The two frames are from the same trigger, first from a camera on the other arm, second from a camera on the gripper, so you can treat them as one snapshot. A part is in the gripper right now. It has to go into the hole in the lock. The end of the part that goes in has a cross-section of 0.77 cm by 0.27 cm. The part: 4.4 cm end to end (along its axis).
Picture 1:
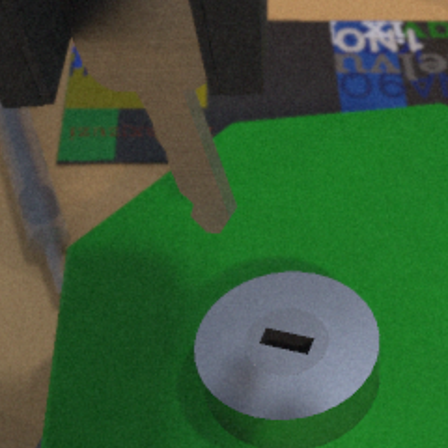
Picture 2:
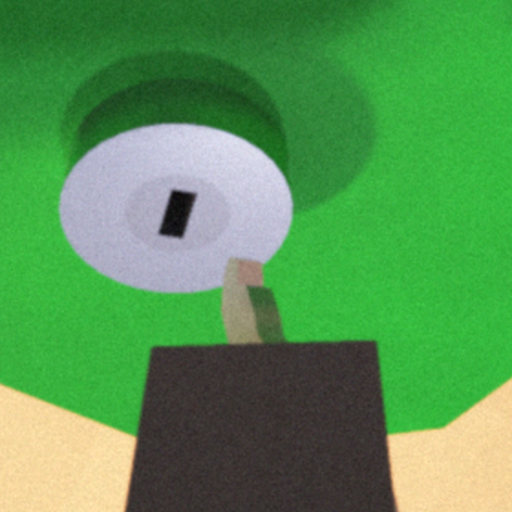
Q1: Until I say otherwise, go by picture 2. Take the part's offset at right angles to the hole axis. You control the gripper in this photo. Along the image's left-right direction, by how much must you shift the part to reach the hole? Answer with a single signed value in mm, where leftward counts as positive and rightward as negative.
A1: +7 mm
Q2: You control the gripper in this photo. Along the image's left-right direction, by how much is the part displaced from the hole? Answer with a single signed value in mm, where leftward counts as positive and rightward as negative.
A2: -7 mm
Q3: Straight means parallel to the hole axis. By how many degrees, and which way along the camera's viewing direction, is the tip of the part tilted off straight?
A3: 11° away from the camera
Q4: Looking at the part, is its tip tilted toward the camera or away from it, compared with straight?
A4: away
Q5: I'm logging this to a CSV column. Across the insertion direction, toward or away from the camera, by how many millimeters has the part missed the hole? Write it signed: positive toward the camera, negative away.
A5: 10
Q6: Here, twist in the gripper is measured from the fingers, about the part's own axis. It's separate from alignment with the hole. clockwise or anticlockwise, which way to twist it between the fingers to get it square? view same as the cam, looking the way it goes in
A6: anticlockwise
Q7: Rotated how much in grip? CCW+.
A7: -21°
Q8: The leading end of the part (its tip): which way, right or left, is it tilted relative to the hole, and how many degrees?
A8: Left, 8°
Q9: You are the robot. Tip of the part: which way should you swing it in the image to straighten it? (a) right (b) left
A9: a
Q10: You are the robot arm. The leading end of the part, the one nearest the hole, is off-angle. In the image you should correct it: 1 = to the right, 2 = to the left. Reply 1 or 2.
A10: 1
